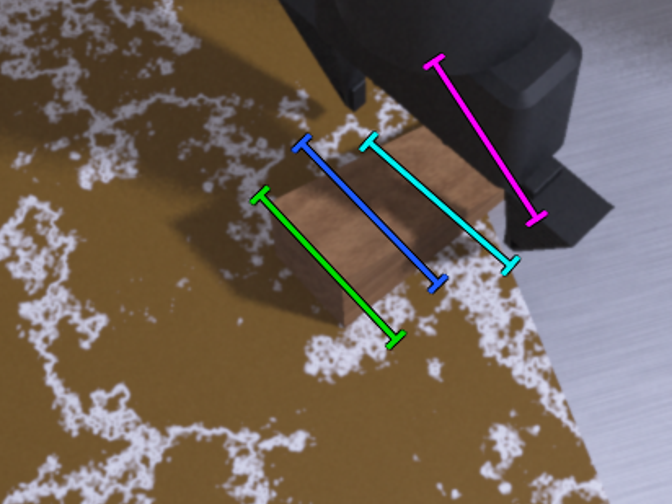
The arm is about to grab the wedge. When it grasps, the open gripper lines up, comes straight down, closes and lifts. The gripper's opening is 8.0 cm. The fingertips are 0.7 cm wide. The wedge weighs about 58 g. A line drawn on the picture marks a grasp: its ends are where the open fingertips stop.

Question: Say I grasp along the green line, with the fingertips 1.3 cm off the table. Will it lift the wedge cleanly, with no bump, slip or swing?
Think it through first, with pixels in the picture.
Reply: Open fingertips: [259, 195] and [395, 339]
Way in: clear.
The fingers overlap it by 3.0 cm from their tips.
Width at the pads: 4.0 cm
Once gripped, the pads press on it head-on.
Weight: about 58 g
Center of mass: [377, 220], 2.7 cm horizontally from the middle of where it's gripped
The pads can hold that.
Answer: Yes.
